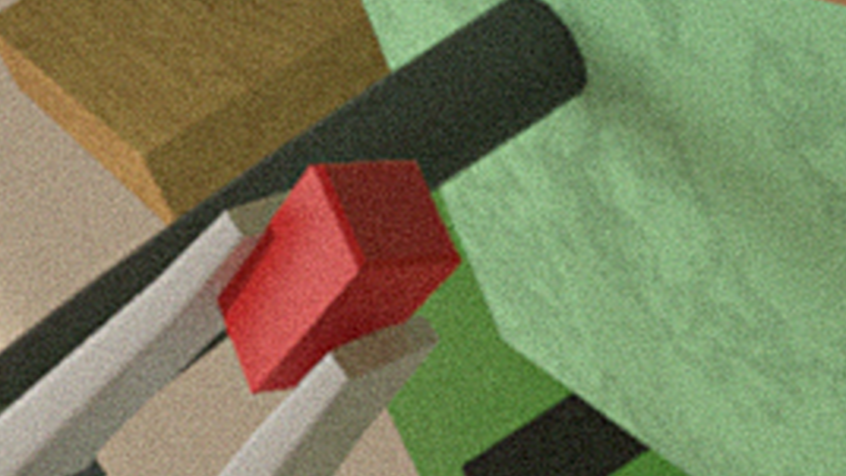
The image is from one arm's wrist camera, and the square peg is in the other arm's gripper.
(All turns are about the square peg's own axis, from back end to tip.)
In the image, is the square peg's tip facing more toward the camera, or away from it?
toward
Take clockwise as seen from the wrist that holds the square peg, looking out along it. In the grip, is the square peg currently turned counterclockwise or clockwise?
counterclockwise
